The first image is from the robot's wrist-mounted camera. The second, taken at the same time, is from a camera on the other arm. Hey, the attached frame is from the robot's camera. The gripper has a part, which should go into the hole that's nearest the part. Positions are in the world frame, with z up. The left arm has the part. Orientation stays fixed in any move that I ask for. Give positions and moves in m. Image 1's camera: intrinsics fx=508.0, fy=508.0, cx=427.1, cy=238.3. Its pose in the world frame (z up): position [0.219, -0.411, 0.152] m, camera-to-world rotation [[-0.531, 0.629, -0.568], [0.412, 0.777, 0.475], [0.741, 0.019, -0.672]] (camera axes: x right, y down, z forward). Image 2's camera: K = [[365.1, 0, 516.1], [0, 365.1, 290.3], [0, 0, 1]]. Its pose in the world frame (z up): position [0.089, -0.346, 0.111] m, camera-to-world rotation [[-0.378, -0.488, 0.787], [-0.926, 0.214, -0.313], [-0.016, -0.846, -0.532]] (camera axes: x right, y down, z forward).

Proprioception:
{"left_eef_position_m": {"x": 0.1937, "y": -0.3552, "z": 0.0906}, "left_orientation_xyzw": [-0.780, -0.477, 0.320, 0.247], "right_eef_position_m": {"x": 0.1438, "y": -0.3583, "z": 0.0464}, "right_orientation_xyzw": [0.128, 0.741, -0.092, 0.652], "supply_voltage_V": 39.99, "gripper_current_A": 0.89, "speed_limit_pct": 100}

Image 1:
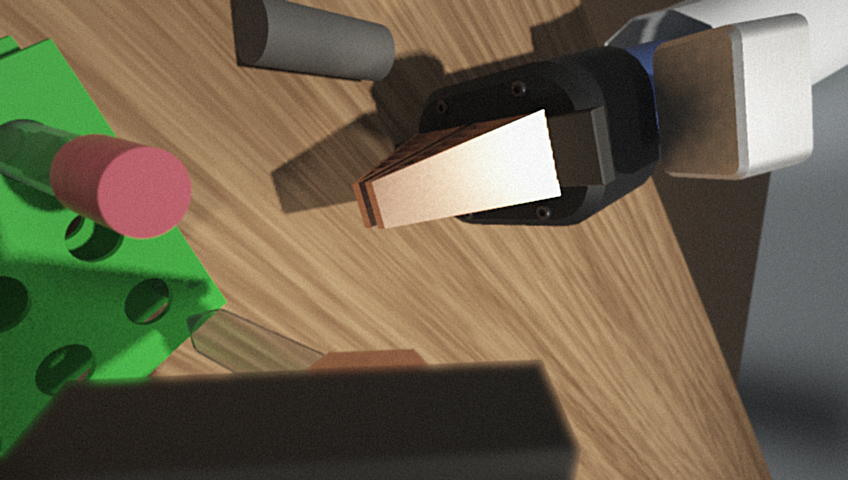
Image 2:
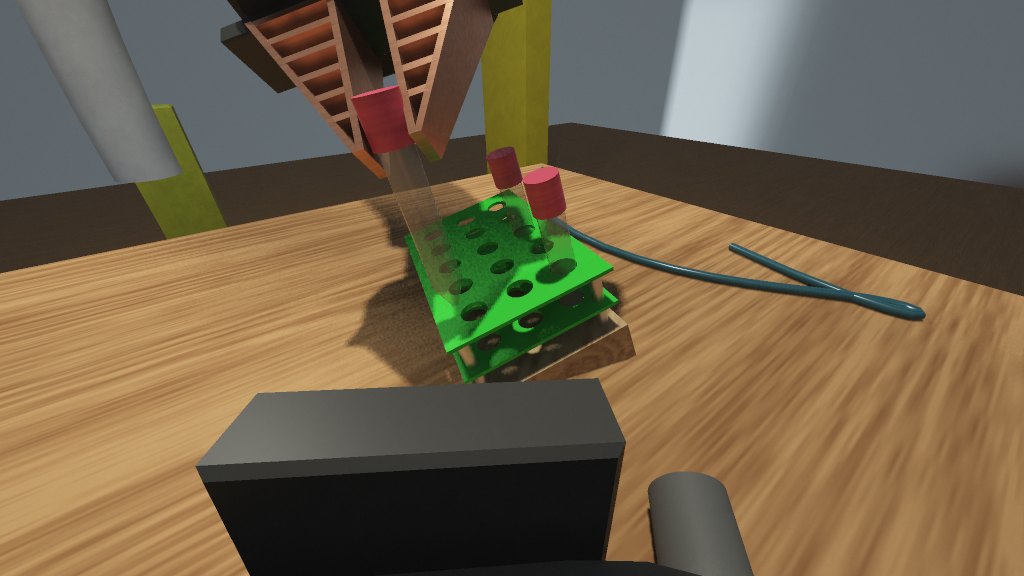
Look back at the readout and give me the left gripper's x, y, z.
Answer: {"x": 0.1937, "y": -0.3552, "z": 0.0906}

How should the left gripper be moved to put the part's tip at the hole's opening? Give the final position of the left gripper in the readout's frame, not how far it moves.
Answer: {"x": 0.1960, "y": -0.3622, "z": 0.0840}

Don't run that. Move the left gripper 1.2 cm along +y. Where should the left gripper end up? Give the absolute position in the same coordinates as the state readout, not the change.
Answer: {"x": 0.1937, "y": -0.3432, "z": 0.0906}
